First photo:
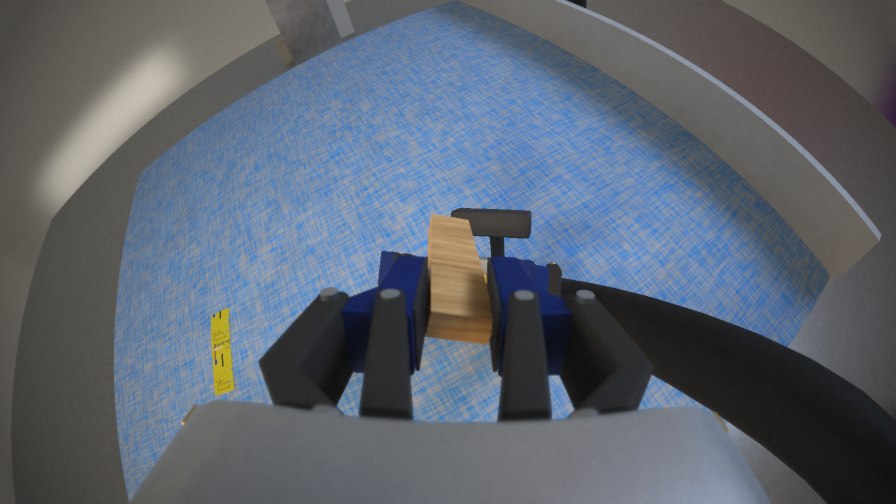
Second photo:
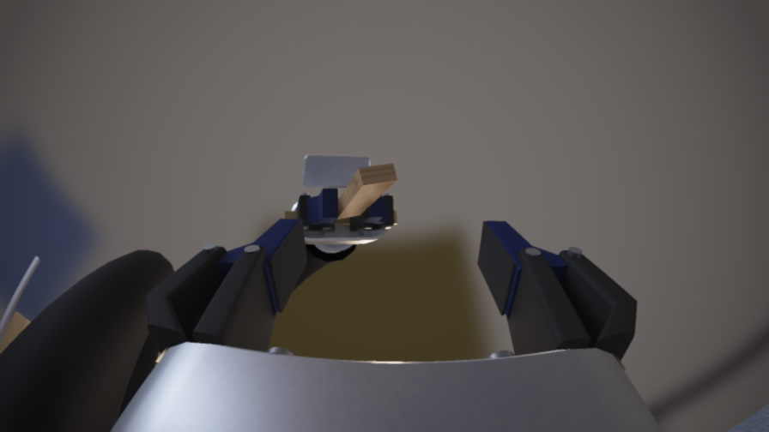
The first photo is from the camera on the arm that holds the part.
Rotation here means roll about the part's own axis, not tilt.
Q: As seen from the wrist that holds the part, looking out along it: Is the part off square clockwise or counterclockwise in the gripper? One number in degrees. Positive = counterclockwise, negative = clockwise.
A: -11
